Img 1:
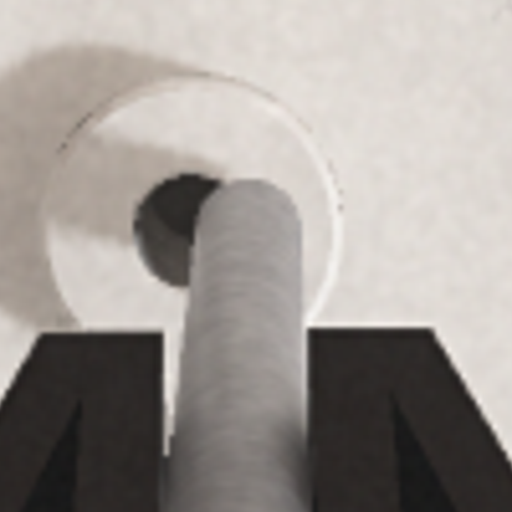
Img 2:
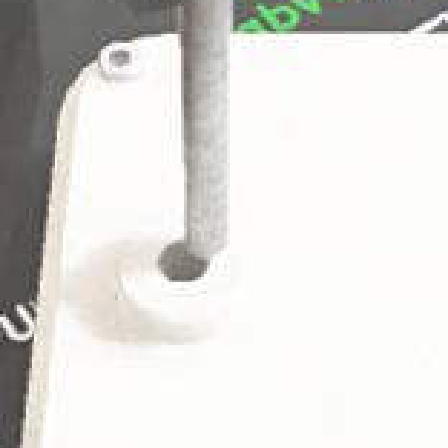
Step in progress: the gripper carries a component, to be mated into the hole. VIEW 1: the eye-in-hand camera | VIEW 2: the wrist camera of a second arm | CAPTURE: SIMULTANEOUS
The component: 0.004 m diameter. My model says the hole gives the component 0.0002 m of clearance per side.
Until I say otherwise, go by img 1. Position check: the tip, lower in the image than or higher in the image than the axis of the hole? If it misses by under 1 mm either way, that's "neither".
neither

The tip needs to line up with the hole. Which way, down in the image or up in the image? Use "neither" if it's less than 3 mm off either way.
neither

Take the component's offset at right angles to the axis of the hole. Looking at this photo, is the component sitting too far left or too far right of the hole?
It's sitting too far right.

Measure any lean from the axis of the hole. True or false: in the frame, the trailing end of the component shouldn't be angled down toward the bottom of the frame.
True

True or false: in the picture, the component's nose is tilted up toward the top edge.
True

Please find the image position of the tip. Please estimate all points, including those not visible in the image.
(248,230)

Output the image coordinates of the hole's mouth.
(190,232)

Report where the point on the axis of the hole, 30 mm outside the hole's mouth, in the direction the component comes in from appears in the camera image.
(164,338)

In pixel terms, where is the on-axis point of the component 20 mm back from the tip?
(244,338)

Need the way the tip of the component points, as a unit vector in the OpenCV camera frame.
[-0.04, -0.06, 1.00]

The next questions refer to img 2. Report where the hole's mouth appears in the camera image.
(183,261)

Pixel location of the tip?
(206,237)

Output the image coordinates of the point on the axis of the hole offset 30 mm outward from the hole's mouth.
(169,40)

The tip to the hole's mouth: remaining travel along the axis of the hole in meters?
0.0020 m

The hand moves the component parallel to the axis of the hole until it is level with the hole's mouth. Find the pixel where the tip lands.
(207,251)

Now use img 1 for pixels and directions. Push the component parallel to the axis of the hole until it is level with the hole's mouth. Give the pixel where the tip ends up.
(249,225)

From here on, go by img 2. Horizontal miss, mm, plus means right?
2.1 mm

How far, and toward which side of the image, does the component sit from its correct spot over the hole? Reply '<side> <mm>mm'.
right 2.1mm

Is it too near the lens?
No

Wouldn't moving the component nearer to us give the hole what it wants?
Yes
